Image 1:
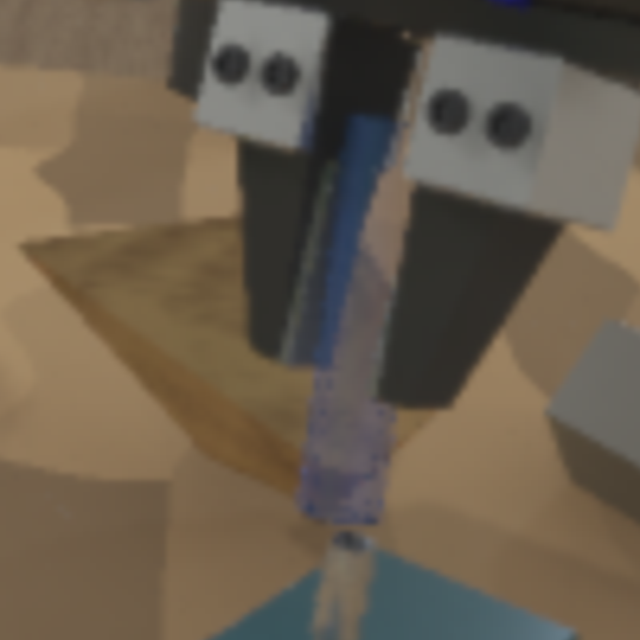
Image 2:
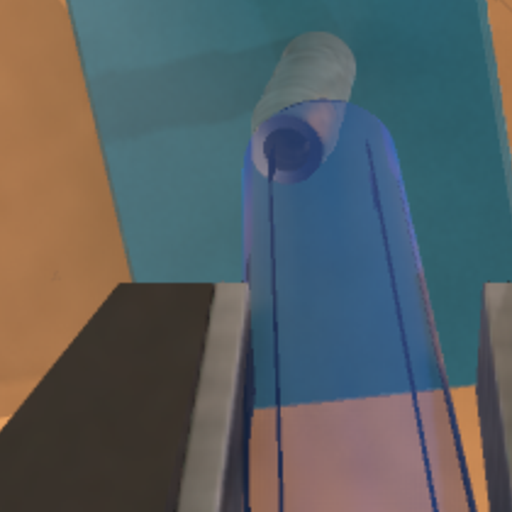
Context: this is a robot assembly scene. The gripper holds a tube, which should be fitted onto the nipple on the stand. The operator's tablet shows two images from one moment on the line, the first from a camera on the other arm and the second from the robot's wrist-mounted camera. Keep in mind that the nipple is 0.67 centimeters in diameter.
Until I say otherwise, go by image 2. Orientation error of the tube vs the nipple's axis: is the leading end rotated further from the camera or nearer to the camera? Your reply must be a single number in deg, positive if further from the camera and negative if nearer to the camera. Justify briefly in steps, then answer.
Leading end at x=320, y=162
20 mm back along its center line: x=346, y=398
If it were straight, that would be at x=270, y=329
The difference has a component of 49.0 px further from the camera
At about 17.85 px/mm, that's 49.0 / 17.85 = 2.7 mm
Its tail end leans asin(2.7 / 20) = 8° that way, so its leading end points nearer to the camera
Answer: -8

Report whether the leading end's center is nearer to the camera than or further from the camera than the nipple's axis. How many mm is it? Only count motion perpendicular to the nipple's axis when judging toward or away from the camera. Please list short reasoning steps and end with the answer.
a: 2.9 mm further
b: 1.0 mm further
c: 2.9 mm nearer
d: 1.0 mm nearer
Image 2: leading end at x=320, y=162, nipple at x=286, y=149
Image 1: leading end at x=338, y=516, nipple at x=353, y=542
Let g be the gap along the axis, d the offset away from image 2's camera, and s the offset to the right in image 2
s ≈ 2.5 mm
In image 2 it looks 0.0 mm out along the axis: 0.42 g + 0.91 d - 0.04 s = 0.0
In image 1 it looks 2.8 mm out along the axis: 0.89 g + 0.27 d + 0.38 s = 2.8
Solving: g = 2.4 mm, d = -1.0 mm
Answer: d

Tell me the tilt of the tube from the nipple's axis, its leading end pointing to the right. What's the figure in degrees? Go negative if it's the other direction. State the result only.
-14
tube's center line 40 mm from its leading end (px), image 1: x=383, y=190
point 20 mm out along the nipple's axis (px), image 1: x=379, y=392
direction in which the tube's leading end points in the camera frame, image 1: [-0.11, 0.96, 0.24]
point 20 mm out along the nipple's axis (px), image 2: x=226, y=304
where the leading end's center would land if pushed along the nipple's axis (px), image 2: x=324, y=148
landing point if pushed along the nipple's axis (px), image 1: x=335, y=533

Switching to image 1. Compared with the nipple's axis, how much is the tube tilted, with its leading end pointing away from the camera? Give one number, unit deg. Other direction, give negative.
-16
